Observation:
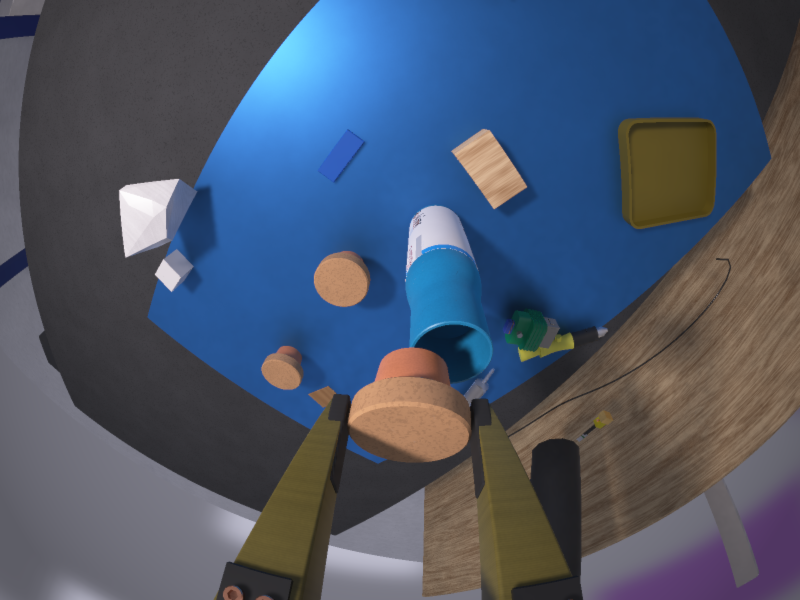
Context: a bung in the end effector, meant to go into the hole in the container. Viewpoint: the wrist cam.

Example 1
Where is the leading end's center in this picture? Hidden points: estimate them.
(413, 371)
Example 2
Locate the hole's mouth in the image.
(451, 355)
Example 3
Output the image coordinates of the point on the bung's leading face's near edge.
(410, 347)
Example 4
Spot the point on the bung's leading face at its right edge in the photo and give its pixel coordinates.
(447, 370)
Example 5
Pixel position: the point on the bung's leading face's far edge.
(415, 391)
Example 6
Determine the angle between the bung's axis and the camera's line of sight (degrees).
50°
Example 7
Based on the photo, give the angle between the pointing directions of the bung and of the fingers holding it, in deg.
5°
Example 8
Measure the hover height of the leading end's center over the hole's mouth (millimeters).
2.7 mm
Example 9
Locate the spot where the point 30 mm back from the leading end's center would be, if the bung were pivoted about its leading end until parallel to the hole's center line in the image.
(411, 433)
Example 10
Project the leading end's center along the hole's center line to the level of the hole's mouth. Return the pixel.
(413, 366)
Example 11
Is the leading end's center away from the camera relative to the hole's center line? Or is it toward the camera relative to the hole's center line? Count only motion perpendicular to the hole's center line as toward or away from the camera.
away
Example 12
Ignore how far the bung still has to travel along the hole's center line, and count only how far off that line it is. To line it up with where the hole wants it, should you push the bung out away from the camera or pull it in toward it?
Pull in
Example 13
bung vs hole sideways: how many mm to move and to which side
15.4 mm, right
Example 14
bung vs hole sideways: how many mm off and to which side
15.4 mm, left
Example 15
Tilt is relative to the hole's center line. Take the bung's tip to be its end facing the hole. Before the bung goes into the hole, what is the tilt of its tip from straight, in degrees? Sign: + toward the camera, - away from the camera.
+5°
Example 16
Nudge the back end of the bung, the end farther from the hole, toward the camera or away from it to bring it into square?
Toward the camera
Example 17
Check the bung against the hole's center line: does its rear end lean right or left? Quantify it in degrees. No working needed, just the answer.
left, 2°
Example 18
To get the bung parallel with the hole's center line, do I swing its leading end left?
yes
